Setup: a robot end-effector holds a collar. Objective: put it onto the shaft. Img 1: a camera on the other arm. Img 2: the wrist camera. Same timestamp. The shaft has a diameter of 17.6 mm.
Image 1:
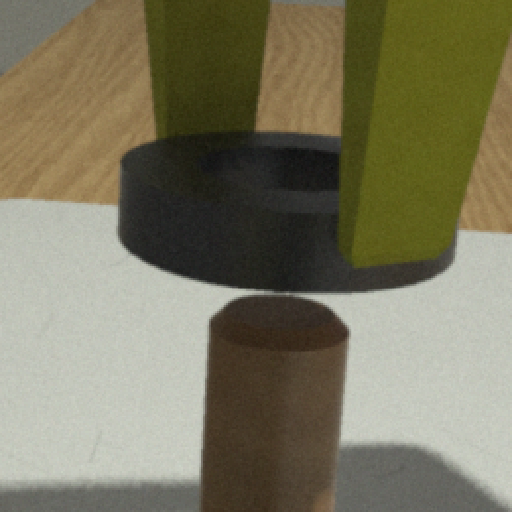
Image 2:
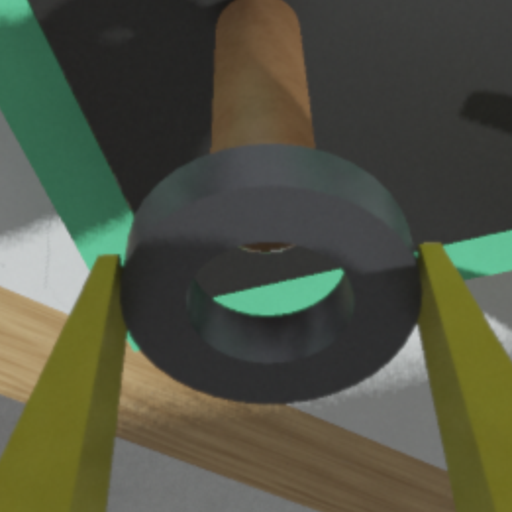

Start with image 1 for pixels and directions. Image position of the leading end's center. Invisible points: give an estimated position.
[284, 242]
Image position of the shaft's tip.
[279, 311]
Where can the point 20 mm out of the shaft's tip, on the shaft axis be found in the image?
[291, 154]
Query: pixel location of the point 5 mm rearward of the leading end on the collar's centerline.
[287, 202]
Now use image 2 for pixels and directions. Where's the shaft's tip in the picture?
[265, 218]
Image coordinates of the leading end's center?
[267, 258]
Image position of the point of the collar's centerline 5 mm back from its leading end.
[268, 282]
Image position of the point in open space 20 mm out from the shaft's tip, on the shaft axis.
[269, 314]
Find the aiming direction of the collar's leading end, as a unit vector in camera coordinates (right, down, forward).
[0.04, -0.55, 0.83]
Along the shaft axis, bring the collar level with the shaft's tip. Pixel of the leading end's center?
[265, 218]
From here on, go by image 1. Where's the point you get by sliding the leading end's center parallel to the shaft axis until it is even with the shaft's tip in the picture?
[279, 311]
